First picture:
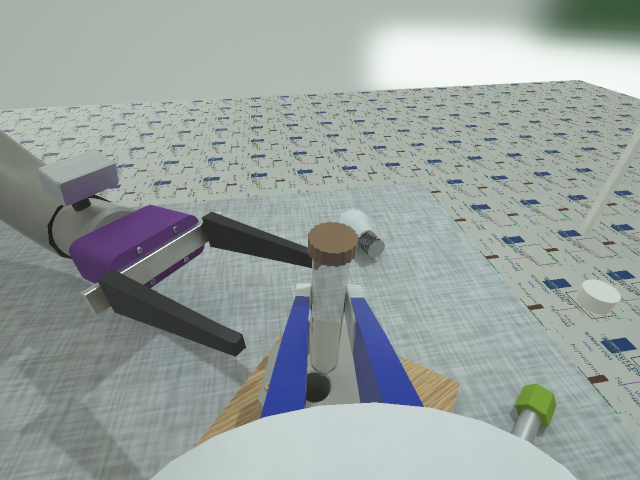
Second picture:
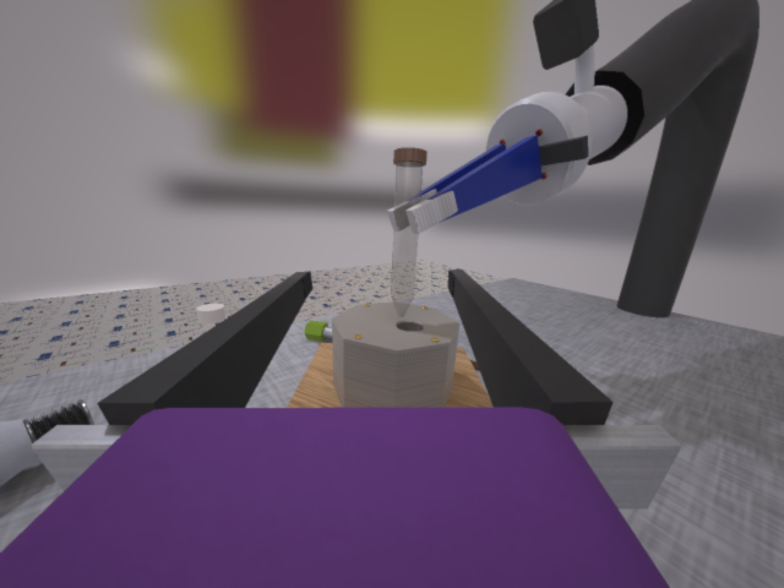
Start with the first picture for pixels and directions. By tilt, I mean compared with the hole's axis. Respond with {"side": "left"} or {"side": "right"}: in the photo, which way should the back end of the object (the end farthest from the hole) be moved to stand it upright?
{"side": "left"}
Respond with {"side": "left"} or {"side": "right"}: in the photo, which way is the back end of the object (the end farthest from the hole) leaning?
{"side": "right"}
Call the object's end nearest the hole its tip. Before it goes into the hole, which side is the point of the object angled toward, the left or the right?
It's angled toward the left.
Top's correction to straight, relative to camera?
1.7° away from the camera.
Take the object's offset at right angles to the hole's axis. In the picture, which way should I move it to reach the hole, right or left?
left
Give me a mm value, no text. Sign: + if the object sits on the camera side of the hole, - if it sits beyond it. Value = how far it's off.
-5.1
